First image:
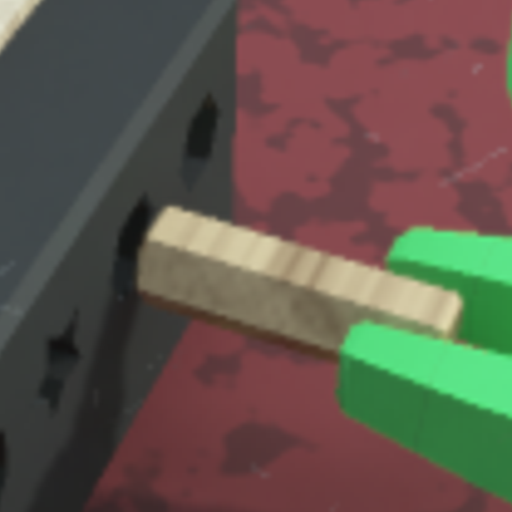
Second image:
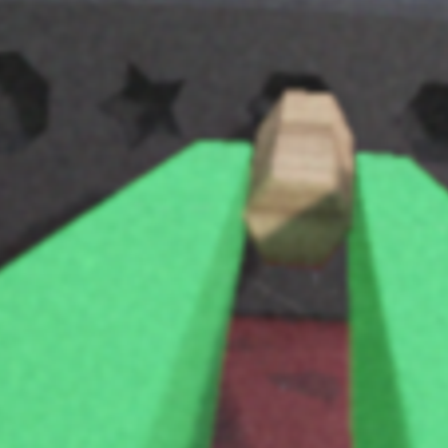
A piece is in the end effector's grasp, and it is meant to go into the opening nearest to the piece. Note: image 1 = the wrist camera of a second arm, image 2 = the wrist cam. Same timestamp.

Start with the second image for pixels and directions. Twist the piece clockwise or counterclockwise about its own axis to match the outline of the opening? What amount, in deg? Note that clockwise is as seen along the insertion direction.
counterclockwise, 1.5 degrees
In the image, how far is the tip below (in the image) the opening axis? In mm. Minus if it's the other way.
+2
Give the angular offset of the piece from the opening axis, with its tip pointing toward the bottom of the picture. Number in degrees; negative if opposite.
-1.1
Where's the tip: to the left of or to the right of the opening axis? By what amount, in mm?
right, 2 mm
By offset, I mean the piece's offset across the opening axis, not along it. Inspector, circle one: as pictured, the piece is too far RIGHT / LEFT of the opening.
Right
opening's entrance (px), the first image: (133, 247)
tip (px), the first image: (152, 253)
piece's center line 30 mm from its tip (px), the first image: (348, 314)
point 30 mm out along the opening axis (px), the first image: (332, 304)
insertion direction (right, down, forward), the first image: [-0.94, -0.26, 0.23]
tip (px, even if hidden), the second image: (305, 131)
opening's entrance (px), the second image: (294, 114)
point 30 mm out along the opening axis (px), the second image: (289, 162)
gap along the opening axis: 2 mm
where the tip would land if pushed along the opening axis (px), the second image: (305, 128)
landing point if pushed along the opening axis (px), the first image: (139, 250)
